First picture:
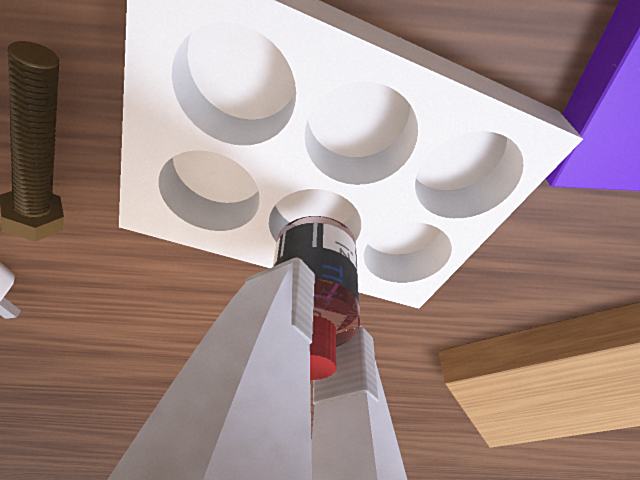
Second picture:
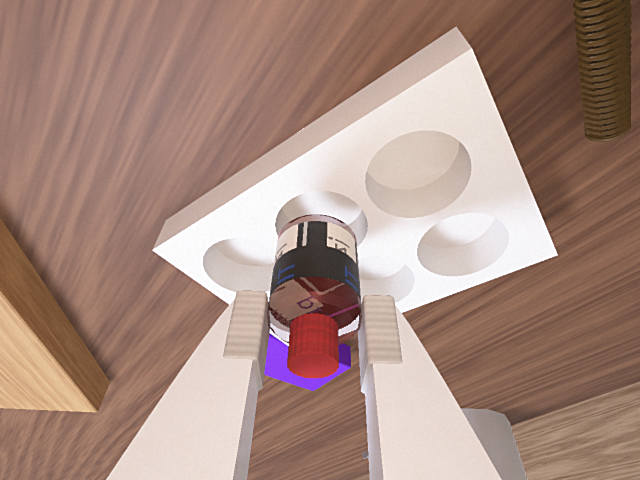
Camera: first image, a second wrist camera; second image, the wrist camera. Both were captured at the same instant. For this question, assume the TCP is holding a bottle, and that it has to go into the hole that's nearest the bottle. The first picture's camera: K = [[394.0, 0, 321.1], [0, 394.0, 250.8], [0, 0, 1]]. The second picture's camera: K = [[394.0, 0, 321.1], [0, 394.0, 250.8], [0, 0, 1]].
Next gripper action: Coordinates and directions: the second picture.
It's lined up and straight, so slide it straight in.
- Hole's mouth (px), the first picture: [315, 226]
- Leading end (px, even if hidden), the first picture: [316, 242]
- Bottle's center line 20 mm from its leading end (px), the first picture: [314, 286]
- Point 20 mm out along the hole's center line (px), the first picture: [313, 268]
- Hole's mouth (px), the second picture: [321, 228]
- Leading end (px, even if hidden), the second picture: [317, 241]
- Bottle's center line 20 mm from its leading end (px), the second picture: [315, 285]
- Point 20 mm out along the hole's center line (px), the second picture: [320, 269]
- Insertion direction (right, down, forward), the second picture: [0.02, -0.71, 0.70]
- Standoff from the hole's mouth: 7 mm
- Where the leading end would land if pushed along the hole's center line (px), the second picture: [317, 228]
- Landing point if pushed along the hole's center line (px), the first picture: [317, 229]
